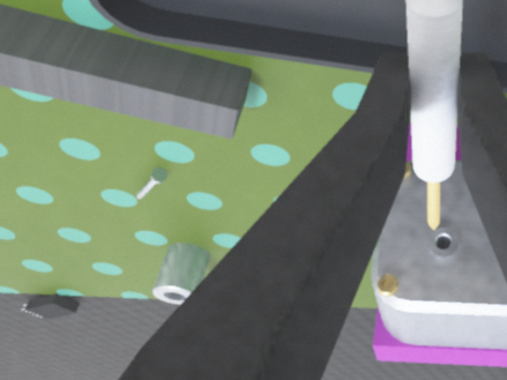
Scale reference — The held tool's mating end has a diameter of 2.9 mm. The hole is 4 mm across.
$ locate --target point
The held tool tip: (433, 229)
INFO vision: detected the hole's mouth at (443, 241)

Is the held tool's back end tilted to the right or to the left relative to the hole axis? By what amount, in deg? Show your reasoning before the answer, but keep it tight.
Tip at (433, 229)
50 mm back along its center line: (434, 116)
If it were straight, that would be at (424, 111)
The difference has a component of 9.6 px to the right
At about 5.03 px/mm, that's 9.6 / 5.03 = 1.9 mm
Its back end leans asin(1.9 / 50) = 2° that way, so its tip points to the left
Answer: 2° right
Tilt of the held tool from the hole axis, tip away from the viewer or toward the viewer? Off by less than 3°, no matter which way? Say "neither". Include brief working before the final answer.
If it were straight, the held tool would be seen about 27° from end-on
It's seen about 26° from end-on
Its back end leans 27 - 26 = 1° toward the viewer, so its tip points away from the viewer
Answer: neither
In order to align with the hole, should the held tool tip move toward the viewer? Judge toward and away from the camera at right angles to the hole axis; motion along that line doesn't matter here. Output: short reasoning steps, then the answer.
Tip at (433, 229), hole at (443, 241)
Gap along the axis ≈ 10.9 mm
Pushed straight in, it lands at (435, 248)
Its miss has a component of 5.8 px toward the viewer
Scale that way ≈ 3.49 px/mm
Offset = 5.8 / 3.49 = 1.7 mm
Answer: no
